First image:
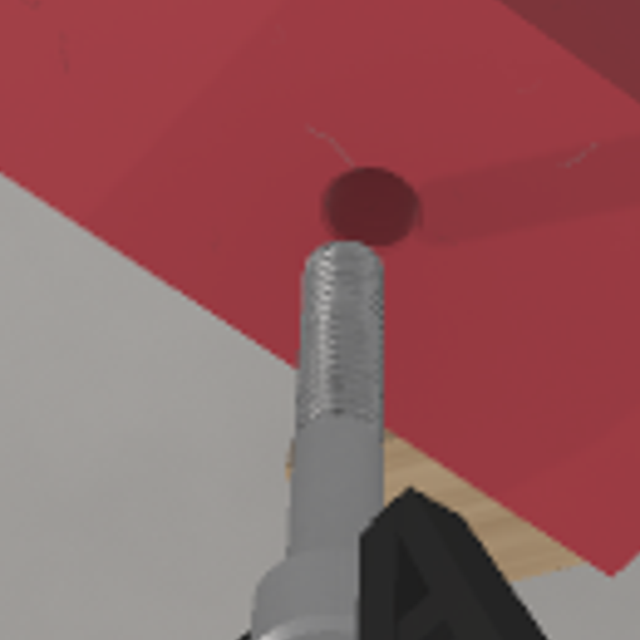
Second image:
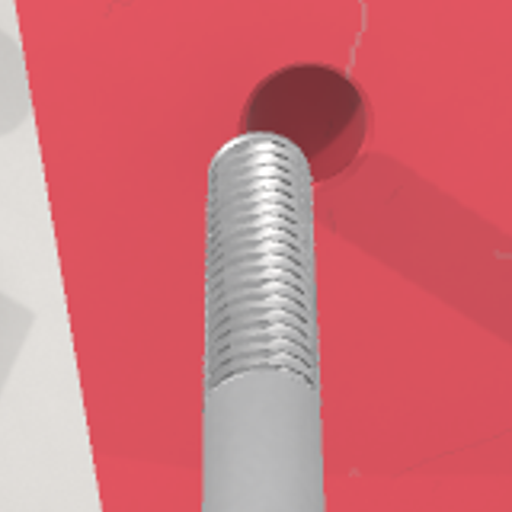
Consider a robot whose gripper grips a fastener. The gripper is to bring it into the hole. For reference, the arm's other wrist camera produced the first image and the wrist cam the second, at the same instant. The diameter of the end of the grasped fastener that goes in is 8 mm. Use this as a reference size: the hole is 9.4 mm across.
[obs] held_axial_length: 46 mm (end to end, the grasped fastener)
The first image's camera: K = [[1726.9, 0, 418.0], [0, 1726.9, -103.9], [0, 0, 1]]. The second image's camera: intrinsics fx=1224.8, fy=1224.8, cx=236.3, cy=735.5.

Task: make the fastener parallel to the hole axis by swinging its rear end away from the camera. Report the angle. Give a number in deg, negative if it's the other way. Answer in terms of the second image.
-7
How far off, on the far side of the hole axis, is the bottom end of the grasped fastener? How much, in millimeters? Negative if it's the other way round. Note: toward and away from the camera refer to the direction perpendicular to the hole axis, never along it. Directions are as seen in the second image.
0.1
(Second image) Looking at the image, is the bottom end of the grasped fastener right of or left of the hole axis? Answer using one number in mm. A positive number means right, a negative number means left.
-3.8
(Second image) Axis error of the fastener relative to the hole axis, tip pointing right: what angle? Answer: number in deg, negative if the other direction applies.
1
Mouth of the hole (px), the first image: (371, 211)
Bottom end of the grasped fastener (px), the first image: (344, 269)
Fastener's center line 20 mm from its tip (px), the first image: (339, 419)
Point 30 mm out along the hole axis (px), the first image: (334, 410)
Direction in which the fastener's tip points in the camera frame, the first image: [-0.02, -0.47, 0.88]
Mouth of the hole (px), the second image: (306, 131)
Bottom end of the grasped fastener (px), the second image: (259, 175)
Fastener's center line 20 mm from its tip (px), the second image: (261, 373)
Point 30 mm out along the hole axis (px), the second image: (322, 383)
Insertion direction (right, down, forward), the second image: [0.00, -0.82, 0.57]
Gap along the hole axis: 5.6 mm
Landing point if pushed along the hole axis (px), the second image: (258, 135)
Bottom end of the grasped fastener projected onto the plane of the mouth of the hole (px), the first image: (351, 236)
